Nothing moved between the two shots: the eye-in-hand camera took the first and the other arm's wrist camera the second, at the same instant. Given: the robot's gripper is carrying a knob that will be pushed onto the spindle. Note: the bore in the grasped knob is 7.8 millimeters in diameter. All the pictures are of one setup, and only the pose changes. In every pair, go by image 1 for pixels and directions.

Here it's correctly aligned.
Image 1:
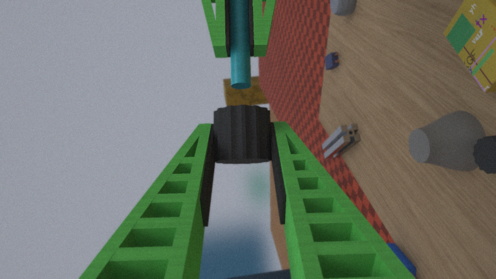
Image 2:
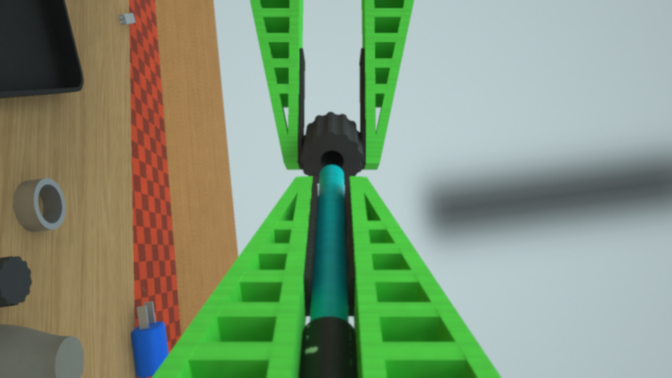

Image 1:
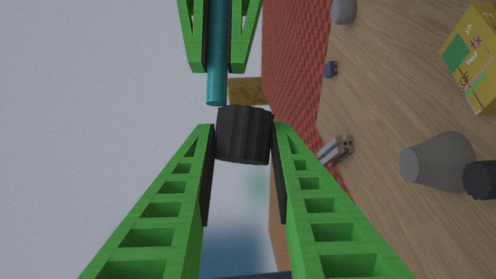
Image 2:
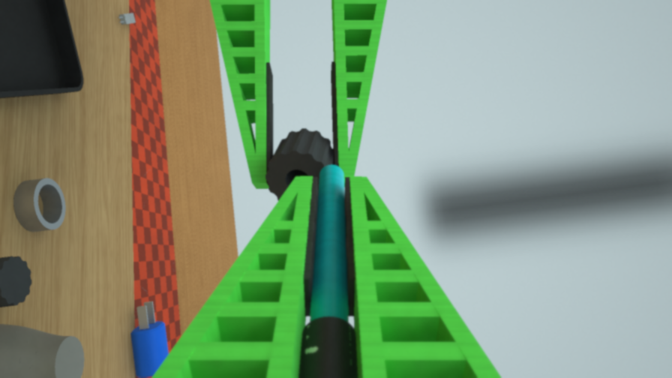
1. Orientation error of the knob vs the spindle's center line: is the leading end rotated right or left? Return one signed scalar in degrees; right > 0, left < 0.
6

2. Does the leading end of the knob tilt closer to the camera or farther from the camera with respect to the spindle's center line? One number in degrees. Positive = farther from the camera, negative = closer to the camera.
-1
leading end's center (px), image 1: [246, 112]
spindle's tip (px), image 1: [216, 103]
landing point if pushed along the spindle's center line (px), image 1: [246, 106]
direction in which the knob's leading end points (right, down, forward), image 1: [0.12, -0.98, 0.15]

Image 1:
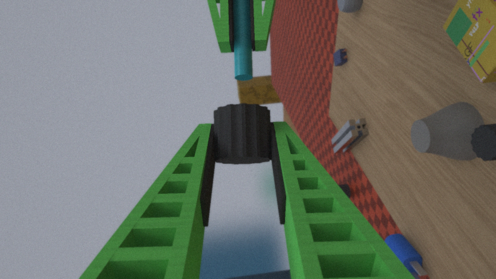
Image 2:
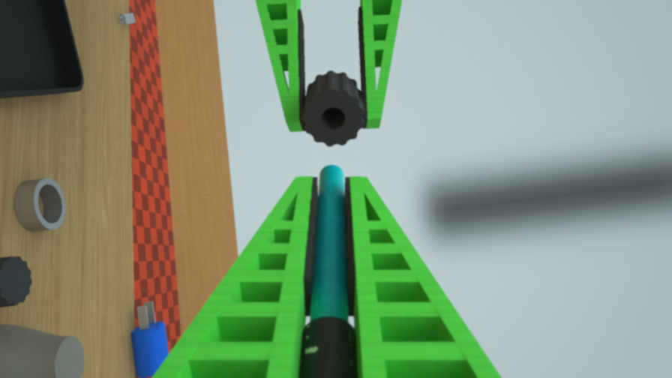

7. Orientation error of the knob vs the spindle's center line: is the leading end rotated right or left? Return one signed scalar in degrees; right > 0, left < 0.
0

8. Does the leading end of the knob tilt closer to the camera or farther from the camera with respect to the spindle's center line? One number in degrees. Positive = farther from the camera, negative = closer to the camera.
2
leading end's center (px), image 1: [241, 111]
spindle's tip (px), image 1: [243, 77]
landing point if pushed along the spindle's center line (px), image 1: [240, 66]
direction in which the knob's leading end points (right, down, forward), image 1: [-0.03, -0.98, 0.20]
